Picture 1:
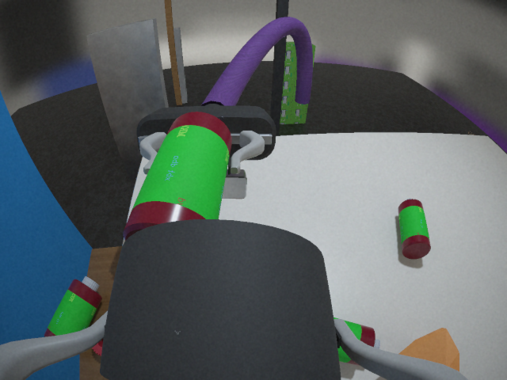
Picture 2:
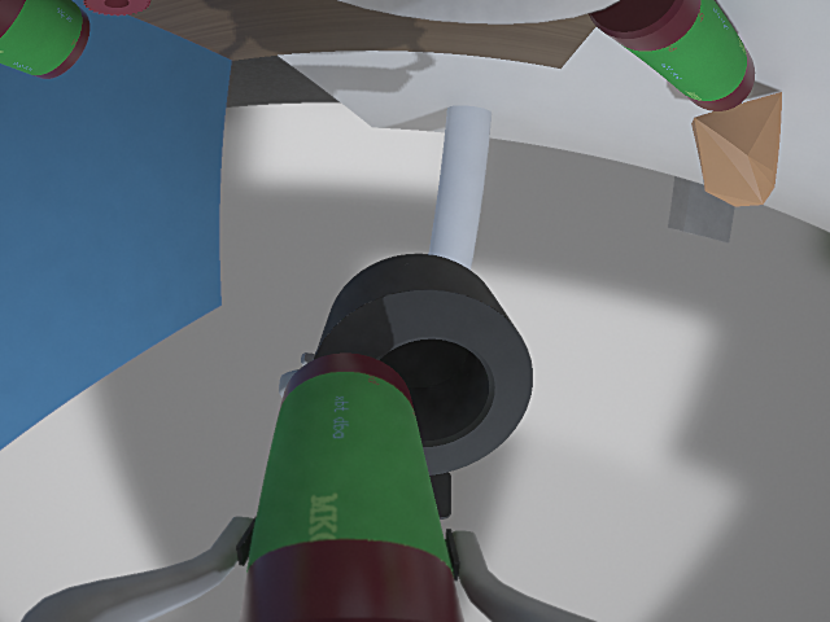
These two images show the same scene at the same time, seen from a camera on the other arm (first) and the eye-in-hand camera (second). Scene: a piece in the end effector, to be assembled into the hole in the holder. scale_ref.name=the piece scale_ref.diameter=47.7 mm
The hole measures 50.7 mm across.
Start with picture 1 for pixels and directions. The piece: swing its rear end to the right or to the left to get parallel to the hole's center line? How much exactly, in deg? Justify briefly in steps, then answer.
Leading end at [165, 252]
50 mm back along its center line: [186, 179]
If it were straight, that would be at [180, 179]
The difference has a component of 6.1 px to the right
At about 1.57 px/mm, that's 6.1 / 1.57 = 3.9 mm
Its rear end leans asin(3.9 / 50) = 4° that way, so its leading end points to the left
Answer: left, 4°

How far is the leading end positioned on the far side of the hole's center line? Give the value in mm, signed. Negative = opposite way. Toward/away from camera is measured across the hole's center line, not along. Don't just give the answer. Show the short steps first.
Picture 1: leading end at [165, 252], hole at [226, 274]
Picture 2: leading end at [347, 406], hole at [428, 397]
Let g be the gap along the axis, d the offset away from picture 1's camera, and s the offset to the right in picture 1
s ≈ -30.3 mm
In picture 1 it looks 9.4 mm out along the axis: 0.94 g - 0.35 d - 0.05 s = 9.4
In picture 2 it looks -0.7 mm out along the axis: 0.58 g - 0.81 d + 0.01 s = -0.7
Solving: g = 11.7 mm, d = 8.9 mm
Answer: 8.9
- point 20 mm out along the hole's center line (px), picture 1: [227, 237]
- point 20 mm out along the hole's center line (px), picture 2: [433, 428]
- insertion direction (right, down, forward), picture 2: [-0.06, -0.39, 0.92]
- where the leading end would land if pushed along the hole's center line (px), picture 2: [349, 389]
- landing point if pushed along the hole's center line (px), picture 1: [162, 273]
